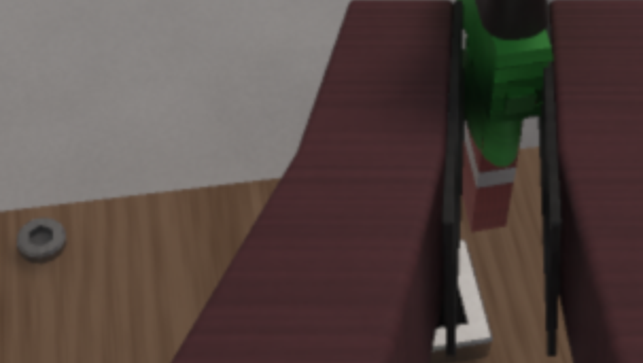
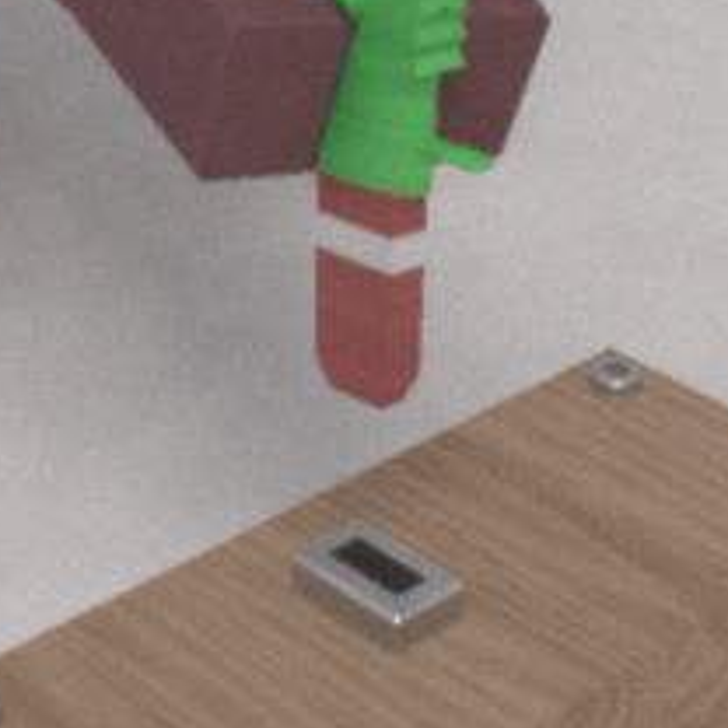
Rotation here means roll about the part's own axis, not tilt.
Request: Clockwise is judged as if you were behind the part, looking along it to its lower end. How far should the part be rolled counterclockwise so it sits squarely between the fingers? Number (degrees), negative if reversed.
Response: -13
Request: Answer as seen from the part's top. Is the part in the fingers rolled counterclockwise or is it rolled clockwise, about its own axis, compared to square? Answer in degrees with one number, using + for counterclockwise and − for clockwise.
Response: 13
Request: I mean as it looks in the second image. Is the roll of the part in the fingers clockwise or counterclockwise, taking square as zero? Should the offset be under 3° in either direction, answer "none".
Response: Counterclockwise
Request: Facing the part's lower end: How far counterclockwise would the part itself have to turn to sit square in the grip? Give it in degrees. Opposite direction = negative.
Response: 13
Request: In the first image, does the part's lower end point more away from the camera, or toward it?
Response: Away
